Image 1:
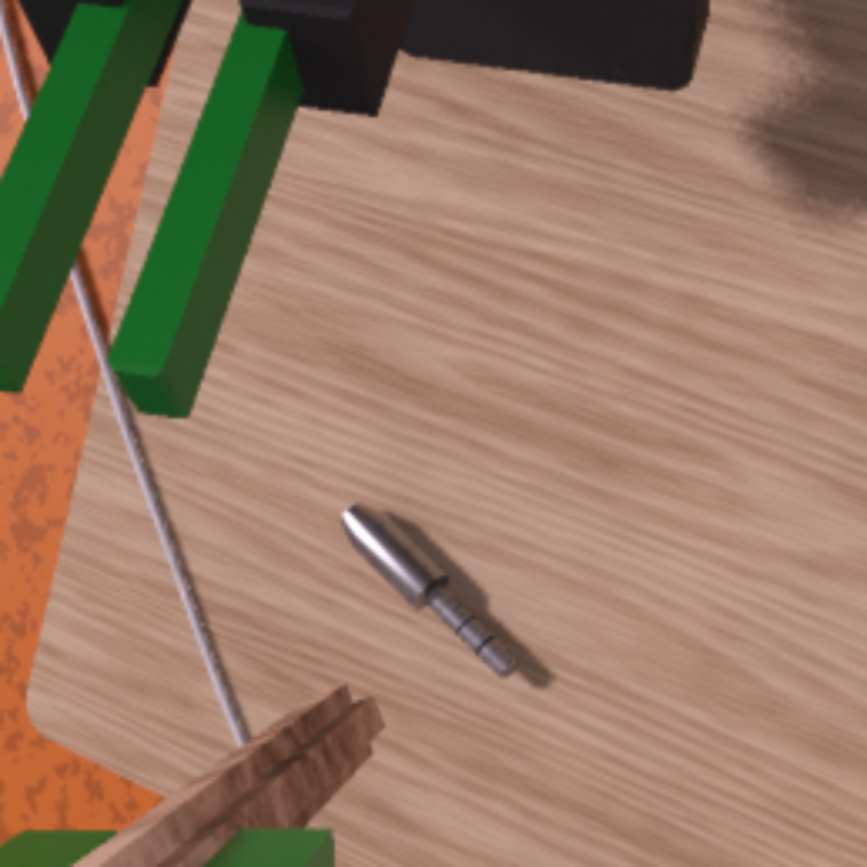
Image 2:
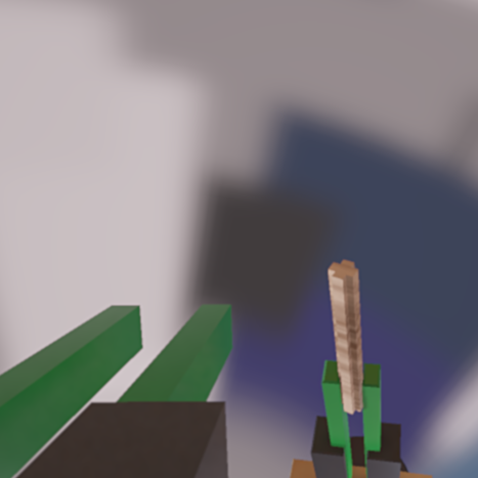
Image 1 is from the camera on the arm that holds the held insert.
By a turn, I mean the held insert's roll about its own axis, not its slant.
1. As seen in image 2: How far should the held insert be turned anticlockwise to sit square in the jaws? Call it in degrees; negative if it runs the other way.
20
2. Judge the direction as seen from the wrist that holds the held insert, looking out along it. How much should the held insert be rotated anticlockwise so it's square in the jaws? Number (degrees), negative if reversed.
-20
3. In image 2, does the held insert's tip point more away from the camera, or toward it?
toward
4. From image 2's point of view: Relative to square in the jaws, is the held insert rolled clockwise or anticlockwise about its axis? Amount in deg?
clockwise, 20°
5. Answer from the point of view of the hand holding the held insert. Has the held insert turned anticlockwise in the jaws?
yes
